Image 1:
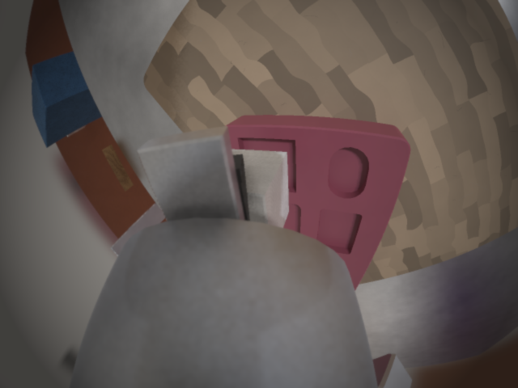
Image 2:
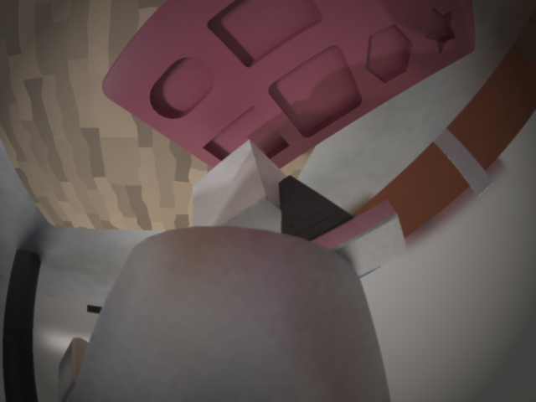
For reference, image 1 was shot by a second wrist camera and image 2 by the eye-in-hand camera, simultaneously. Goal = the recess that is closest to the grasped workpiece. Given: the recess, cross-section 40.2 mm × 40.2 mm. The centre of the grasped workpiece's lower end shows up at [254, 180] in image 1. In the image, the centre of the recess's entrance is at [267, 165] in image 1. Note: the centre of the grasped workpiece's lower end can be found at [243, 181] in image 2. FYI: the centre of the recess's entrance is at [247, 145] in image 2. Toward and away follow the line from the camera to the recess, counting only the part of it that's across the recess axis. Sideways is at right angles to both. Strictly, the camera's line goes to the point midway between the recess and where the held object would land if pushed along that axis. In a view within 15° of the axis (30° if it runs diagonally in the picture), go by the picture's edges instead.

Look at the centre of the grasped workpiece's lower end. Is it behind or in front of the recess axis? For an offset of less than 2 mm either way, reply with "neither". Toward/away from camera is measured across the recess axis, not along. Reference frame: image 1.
in front

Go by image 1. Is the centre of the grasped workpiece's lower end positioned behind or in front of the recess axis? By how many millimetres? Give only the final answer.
in front, 7.0 mm

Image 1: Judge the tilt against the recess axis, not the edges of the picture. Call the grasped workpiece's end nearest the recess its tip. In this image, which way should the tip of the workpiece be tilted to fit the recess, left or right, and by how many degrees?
Right, 2.4 degrees
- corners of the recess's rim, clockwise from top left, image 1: [237, 137], [295, 140], [296, 193], [245, 186]
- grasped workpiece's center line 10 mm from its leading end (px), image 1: [248, 190]
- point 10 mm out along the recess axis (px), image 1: [262, 172]
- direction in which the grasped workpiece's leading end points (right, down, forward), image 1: [0.34, -0.60, 0.73]
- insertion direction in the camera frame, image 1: [0.37, -0.57, 0.73]
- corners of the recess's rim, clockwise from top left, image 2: [202, 147], [253, 105], [289, 145], [243, 177]
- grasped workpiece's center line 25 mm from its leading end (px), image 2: [252, 219]
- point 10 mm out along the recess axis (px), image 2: [250, 155]
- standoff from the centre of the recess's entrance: 28.9 mm
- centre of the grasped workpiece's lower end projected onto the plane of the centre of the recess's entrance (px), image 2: [236, 148]
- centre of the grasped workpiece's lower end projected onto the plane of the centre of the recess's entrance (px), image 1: [271, 157]
